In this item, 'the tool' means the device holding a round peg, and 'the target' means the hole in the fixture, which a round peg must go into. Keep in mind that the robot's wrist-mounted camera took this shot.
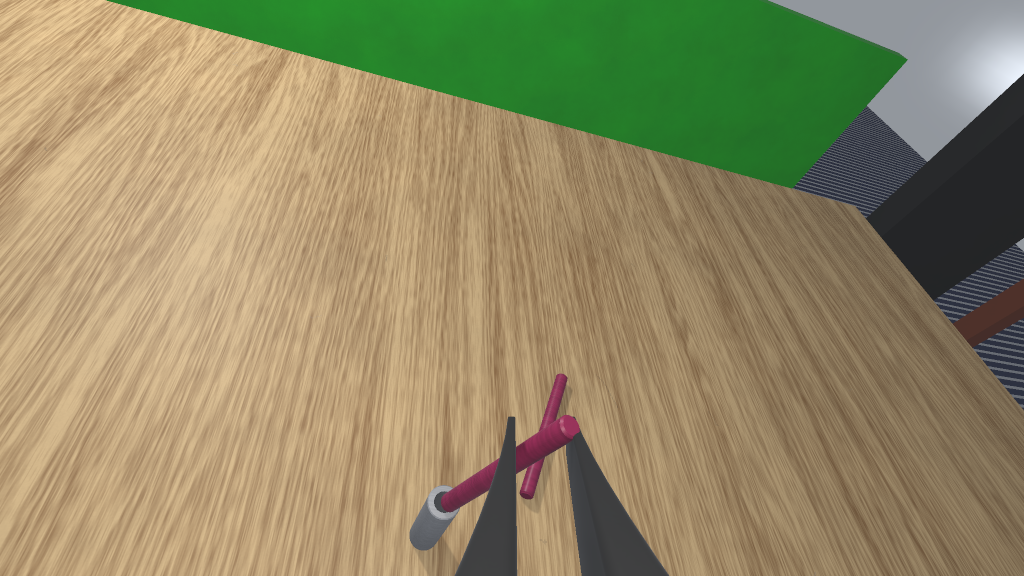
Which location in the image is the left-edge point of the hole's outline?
(434, 500)
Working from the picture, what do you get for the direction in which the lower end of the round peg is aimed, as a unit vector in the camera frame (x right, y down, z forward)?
[-0.53, 0.55, 0.65]
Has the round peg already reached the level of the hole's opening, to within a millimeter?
Yes
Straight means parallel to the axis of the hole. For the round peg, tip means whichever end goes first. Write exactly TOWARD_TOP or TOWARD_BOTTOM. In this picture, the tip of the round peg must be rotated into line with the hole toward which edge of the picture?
TOWARD_BOTTOM
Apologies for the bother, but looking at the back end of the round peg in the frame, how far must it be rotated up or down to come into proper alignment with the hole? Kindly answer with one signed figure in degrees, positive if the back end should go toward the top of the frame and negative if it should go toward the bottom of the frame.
+2°
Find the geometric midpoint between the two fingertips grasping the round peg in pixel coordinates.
(540, 434)
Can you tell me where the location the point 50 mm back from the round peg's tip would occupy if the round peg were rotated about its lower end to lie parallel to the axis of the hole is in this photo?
(484, 446)
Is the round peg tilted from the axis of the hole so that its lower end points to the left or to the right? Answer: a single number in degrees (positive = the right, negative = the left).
-14
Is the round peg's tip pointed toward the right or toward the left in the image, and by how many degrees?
Toward the left, 14°
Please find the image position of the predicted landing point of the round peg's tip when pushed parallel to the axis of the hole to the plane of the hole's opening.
(448, 503)
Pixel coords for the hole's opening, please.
(444, 501)
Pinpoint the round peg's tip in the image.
(448, 502)
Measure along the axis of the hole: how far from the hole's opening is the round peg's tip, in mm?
1 mm
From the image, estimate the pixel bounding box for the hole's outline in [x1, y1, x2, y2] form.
[434, 491, 454, 512]
